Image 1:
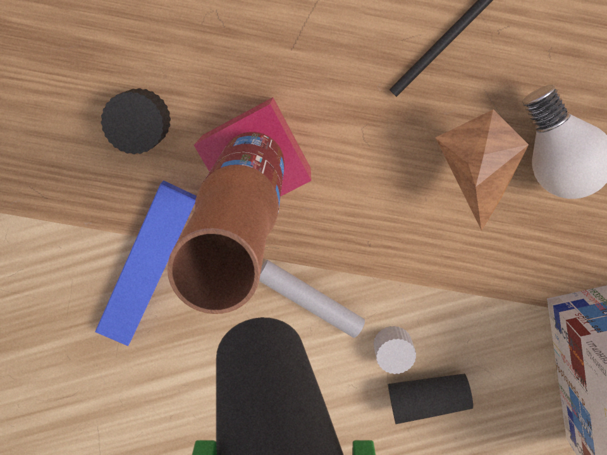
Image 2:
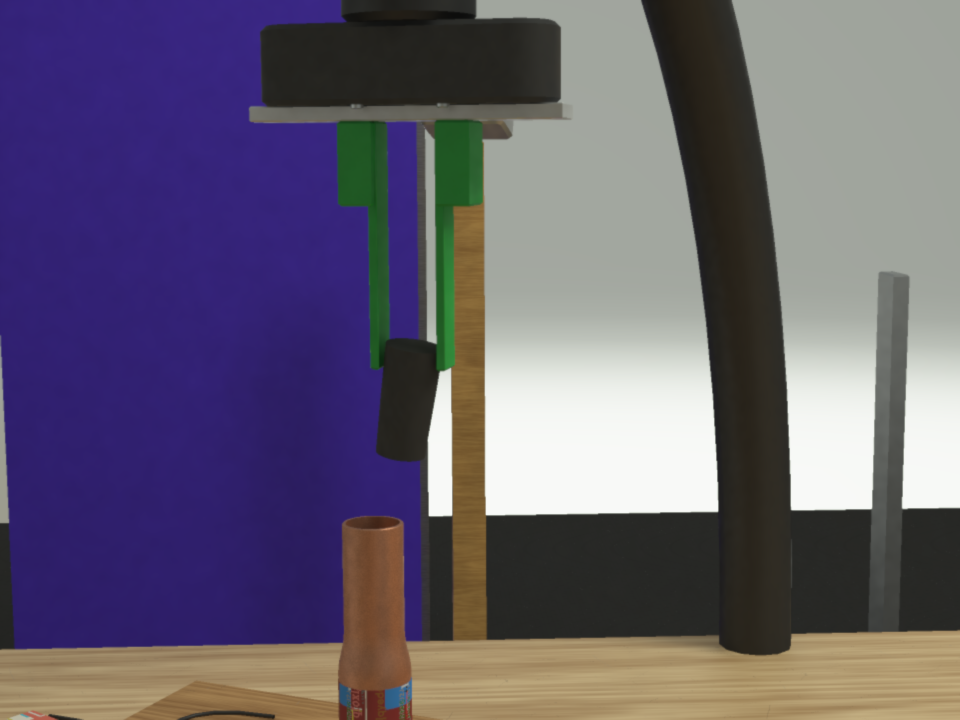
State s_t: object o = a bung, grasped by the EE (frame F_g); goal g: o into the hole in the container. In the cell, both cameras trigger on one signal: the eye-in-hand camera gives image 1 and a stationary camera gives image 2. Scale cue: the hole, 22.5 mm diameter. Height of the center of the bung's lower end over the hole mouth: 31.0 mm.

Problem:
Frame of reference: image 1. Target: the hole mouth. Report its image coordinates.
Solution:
(213, 272)
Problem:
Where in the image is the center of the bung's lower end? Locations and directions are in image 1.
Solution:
(260, 355)
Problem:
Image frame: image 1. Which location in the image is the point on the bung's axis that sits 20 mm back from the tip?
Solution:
(270, 412)
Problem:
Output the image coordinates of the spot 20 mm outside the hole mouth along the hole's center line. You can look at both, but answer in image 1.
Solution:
(202, 304)
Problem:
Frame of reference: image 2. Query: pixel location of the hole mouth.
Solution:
(372, 522)
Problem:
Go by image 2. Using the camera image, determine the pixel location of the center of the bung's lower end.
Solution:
(400, 453)
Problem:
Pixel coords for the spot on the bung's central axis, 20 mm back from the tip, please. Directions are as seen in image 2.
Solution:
(406, 406)
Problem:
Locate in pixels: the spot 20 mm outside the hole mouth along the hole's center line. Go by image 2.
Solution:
(371, 475)
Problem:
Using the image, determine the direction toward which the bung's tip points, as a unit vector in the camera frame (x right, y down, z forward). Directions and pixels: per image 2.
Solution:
[-0.14, 0.96, 0.24]
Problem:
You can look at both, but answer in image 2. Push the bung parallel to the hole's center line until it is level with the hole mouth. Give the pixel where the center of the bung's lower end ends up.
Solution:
(401, 528)
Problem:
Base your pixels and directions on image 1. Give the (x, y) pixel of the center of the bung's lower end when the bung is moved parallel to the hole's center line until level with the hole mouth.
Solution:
(267, 298)
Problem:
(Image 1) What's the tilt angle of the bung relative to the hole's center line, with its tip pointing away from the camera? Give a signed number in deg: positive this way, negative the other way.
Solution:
-2
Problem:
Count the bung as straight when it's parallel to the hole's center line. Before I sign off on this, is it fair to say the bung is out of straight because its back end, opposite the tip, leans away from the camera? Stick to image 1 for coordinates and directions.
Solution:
Yes
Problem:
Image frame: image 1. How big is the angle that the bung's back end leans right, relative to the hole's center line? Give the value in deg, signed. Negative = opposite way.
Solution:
10
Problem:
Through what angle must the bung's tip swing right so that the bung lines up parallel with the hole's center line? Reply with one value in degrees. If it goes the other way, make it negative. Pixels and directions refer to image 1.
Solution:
10
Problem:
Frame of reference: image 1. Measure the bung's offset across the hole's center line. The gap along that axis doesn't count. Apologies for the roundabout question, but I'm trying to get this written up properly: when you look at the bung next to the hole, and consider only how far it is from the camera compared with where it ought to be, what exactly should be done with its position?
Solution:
Move it closer to the camera
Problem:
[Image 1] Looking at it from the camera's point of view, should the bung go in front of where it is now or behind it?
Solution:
front
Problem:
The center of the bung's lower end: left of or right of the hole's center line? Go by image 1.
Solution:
Right
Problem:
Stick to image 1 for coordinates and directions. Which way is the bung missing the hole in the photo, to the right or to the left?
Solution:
It's missing it to the right.
